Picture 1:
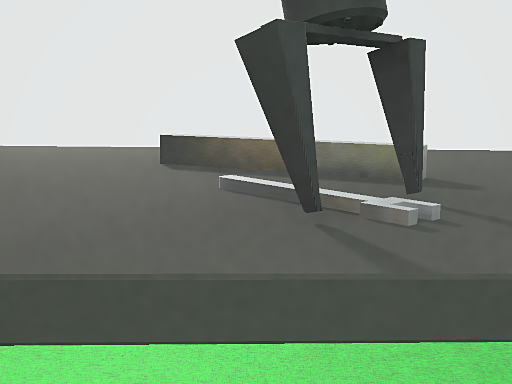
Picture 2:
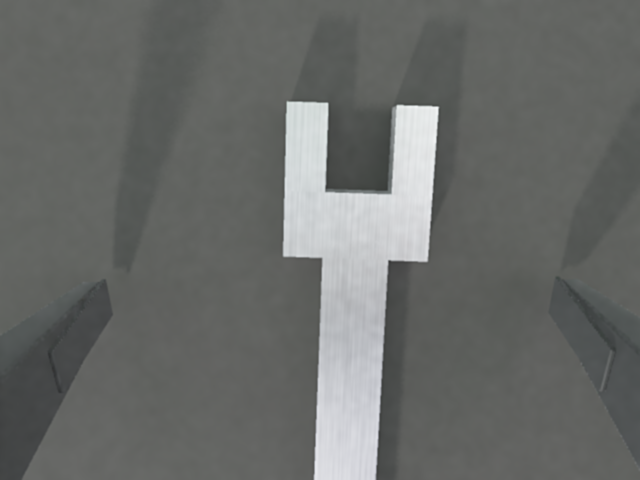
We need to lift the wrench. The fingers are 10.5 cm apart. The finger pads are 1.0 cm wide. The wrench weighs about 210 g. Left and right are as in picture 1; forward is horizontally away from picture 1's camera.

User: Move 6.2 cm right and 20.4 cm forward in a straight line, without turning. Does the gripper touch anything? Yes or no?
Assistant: Yes
